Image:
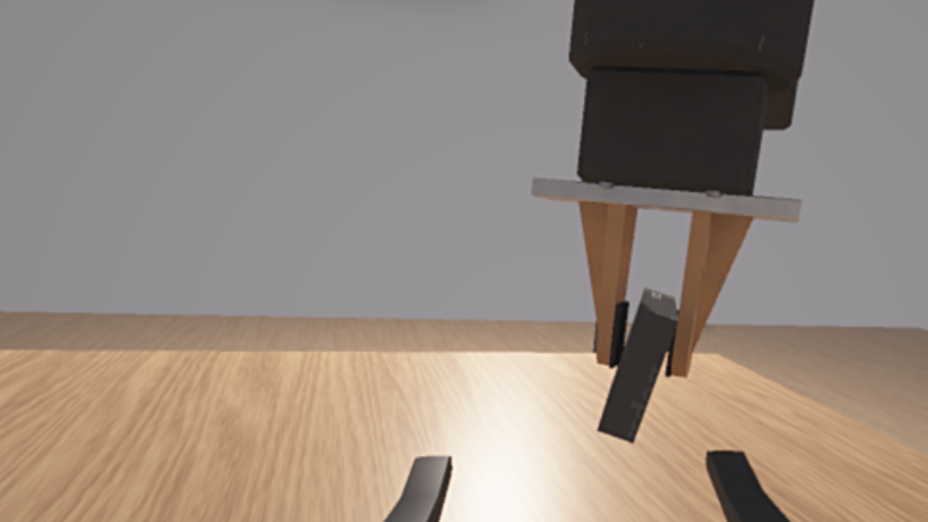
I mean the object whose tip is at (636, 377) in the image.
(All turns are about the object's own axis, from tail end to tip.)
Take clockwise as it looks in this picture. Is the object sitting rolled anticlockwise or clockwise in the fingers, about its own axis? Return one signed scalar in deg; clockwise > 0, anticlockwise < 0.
+12

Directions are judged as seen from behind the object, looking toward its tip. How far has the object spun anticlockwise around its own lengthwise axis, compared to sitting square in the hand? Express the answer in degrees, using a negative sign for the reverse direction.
+12

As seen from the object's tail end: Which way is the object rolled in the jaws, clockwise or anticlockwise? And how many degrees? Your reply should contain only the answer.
Anticlockwise, 12 degrees

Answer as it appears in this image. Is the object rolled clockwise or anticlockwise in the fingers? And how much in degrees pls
Clockwise, 12 degrees
